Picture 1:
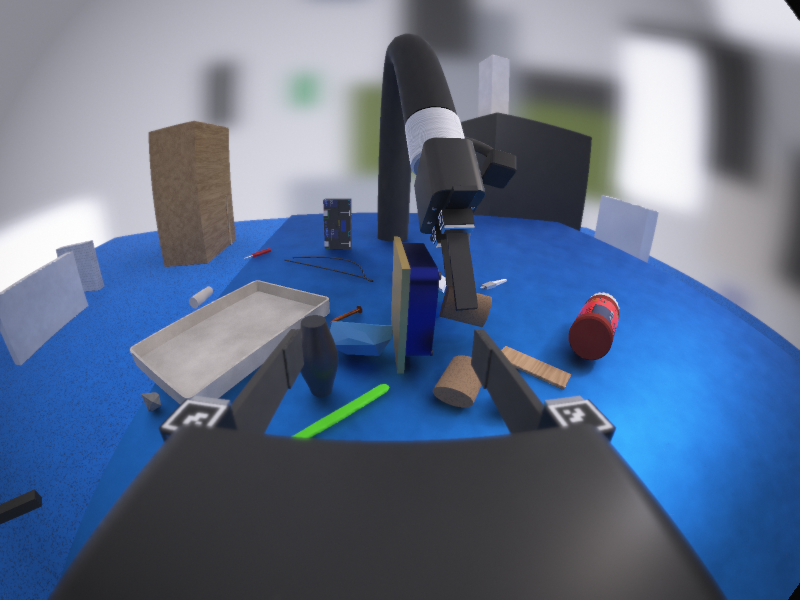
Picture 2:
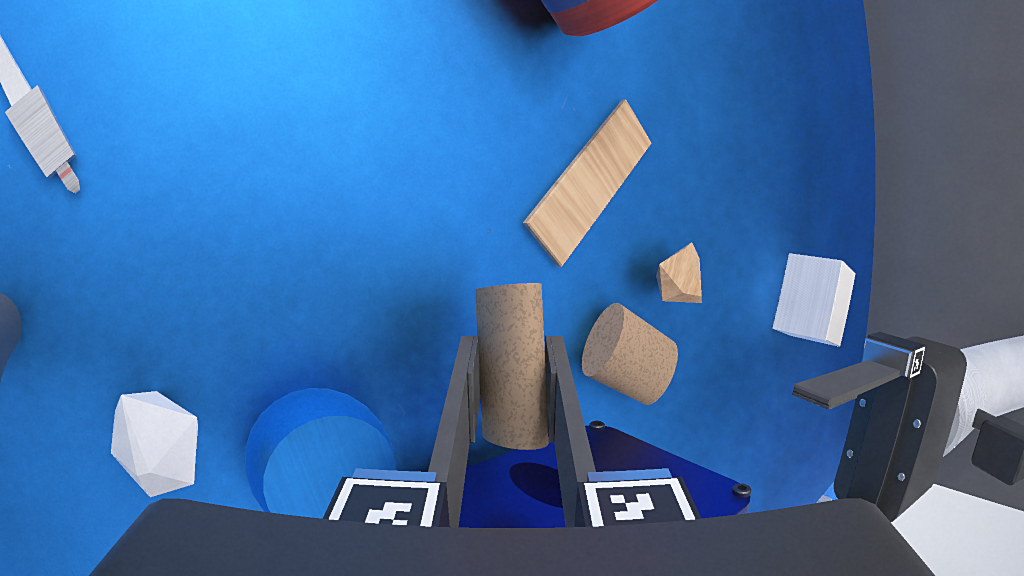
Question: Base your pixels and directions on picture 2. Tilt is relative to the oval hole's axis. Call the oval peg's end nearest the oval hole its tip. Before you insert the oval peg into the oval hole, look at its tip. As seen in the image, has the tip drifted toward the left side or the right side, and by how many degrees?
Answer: The right side, 3 degrees

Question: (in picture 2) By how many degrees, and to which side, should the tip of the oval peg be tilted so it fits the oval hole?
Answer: 3° to the left

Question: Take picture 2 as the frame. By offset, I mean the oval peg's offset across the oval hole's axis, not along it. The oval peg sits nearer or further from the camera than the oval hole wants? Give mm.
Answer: Nearer, 8 mm.

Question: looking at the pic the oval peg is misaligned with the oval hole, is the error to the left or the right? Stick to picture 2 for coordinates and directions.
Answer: to the left

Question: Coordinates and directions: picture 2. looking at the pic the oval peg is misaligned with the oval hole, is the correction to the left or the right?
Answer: to the right

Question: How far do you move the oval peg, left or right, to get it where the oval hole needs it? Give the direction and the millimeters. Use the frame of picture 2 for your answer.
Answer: 10 mm right

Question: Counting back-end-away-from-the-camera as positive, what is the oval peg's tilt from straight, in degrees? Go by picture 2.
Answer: 14 degrees
